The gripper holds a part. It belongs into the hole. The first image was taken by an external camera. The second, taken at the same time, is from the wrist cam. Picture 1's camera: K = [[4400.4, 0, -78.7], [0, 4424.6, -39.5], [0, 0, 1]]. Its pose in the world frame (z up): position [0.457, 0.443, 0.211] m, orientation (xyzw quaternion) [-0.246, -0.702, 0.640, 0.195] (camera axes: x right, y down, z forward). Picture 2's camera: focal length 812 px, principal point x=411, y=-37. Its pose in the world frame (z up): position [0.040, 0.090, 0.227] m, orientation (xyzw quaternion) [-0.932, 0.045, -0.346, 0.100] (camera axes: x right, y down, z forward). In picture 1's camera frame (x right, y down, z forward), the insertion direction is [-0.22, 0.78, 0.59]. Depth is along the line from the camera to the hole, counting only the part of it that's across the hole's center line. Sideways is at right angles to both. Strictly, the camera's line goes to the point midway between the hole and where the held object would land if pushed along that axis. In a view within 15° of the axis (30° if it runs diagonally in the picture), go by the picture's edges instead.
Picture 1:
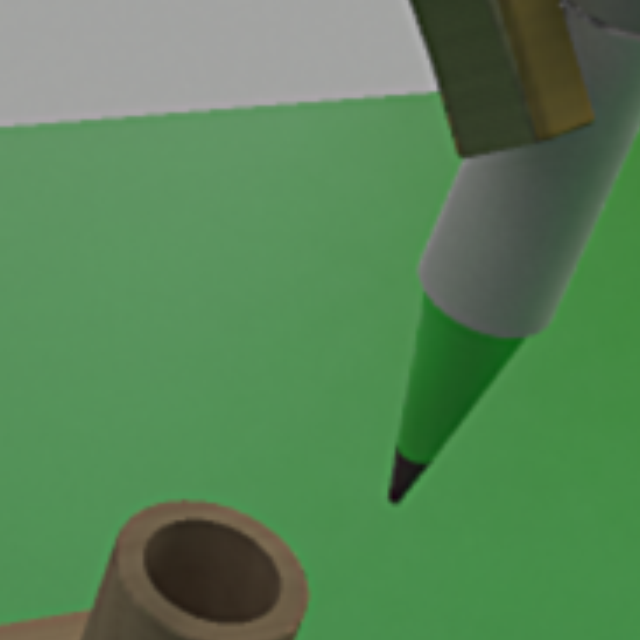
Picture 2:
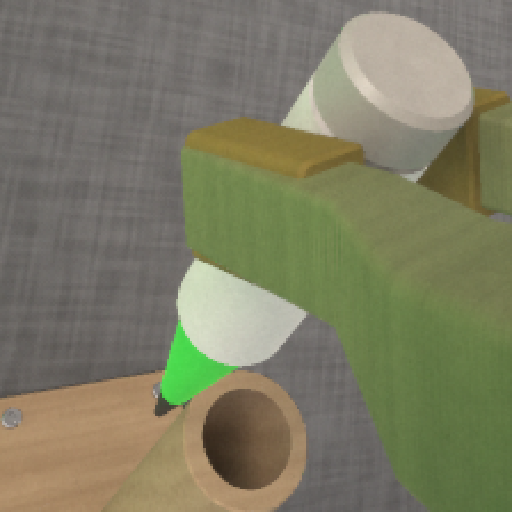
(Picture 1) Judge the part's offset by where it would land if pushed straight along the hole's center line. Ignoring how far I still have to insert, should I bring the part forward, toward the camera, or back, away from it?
I should bring it forward.
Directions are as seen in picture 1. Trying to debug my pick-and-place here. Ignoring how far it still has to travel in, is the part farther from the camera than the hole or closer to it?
Farther
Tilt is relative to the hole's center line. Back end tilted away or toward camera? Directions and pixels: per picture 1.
away
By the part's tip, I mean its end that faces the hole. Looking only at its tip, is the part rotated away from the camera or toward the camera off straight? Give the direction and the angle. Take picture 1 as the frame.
Toward the camera, 3°
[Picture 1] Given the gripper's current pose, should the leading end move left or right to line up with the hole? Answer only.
Left
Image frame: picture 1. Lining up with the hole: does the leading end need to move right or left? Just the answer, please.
Left
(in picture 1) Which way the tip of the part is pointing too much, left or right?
It points too much to the left.
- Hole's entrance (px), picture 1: x=212, y=571
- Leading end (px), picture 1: x=393, y=499
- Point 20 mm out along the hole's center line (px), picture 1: x=255, y=455
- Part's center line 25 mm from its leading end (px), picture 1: x=460, y=349
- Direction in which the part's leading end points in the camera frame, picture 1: [-0.26, 0.79, 0.55]
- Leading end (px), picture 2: x=159, y=411
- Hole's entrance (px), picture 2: x=248, y=436
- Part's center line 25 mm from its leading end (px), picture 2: x=212, y=338
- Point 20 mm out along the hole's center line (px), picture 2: x=295, y=385
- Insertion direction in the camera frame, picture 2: [-0.51, 0.72, 0.46]
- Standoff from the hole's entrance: 11.6 mm
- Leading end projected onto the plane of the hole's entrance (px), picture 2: x=134, y=443
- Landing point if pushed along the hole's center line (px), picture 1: x=367, y=565
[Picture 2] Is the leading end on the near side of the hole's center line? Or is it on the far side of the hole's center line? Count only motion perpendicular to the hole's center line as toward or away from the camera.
Near side
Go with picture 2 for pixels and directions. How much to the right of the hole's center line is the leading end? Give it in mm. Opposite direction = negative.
-14.5
